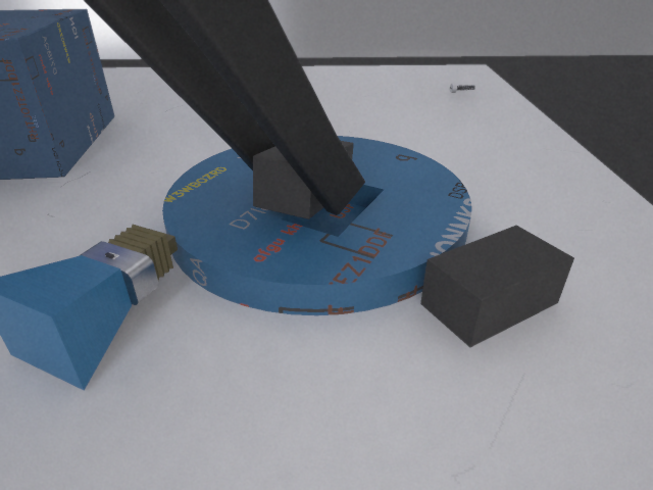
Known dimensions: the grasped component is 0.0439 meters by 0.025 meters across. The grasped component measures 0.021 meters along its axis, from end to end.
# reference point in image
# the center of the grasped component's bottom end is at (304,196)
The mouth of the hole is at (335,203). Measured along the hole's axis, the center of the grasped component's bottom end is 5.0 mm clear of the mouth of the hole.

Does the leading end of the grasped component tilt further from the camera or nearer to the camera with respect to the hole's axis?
nearer
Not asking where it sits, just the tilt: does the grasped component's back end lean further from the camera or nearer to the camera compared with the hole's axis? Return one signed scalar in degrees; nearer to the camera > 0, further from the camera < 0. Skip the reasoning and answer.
-8.1
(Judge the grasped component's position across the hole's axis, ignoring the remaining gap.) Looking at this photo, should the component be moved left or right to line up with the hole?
It should be moved right.
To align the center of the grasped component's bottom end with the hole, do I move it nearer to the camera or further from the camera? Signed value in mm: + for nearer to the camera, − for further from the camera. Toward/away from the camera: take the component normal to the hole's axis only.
-3
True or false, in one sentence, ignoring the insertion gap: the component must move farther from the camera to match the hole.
True, it must move farther from the camera.
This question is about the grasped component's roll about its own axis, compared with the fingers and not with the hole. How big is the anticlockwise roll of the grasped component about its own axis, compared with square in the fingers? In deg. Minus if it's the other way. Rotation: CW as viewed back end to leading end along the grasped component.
29.6
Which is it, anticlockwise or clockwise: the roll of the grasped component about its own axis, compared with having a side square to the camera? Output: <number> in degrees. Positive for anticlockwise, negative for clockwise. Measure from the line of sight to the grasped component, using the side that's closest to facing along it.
-24.7
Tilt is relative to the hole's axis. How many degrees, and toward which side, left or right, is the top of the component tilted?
3.8 degrees, right
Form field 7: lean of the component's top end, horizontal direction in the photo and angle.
Right, 3.8°
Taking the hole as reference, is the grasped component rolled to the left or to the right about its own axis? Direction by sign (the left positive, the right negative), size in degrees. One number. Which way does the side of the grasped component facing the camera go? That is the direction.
-5.6
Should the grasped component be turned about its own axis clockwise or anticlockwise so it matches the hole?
clockwise
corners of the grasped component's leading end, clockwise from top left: (253,206), (301,178), (349,187), (309,219)
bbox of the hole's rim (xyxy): [280, 177, 384, 236]
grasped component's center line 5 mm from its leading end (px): (305,185)
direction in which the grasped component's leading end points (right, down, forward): [-0.06, 0.90, 0.43]
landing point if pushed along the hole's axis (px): (304,206)
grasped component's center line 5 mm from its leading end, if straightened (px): (304,186)
